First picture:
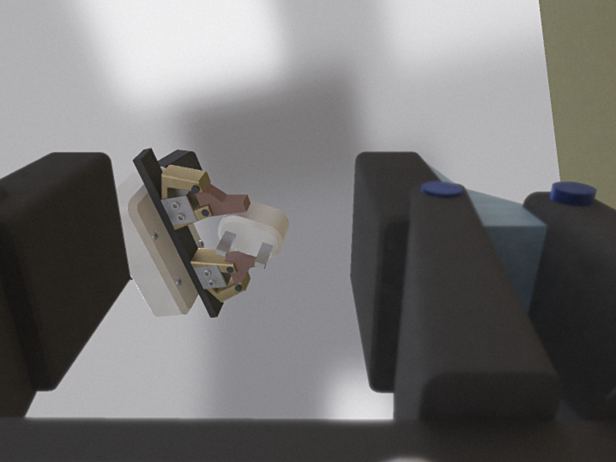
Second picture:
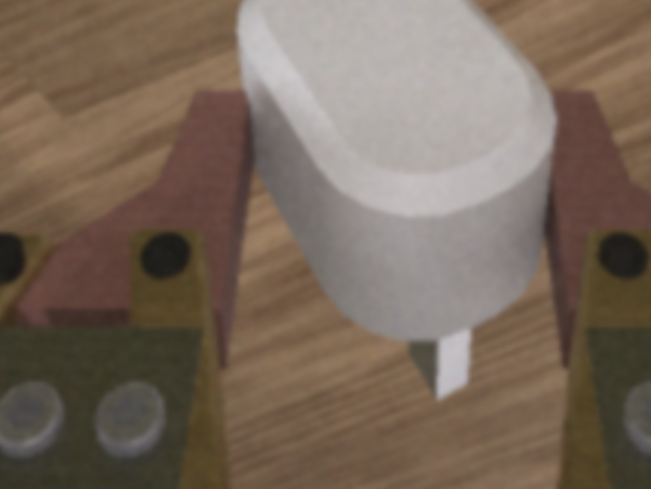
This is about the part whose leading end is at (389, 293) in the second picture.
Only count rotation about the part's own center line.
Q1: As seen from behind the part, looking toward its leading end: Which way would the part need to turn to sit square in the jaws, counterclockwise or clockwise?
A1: clockwise
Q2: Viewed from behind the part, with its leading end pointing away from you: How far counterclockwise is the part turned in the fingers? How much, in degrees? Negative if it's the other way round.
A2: +30
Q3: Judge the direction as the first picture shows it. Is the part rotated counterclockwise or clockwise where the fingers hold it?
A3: clockwise
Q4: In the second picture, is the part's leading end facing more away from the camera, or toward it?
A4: away
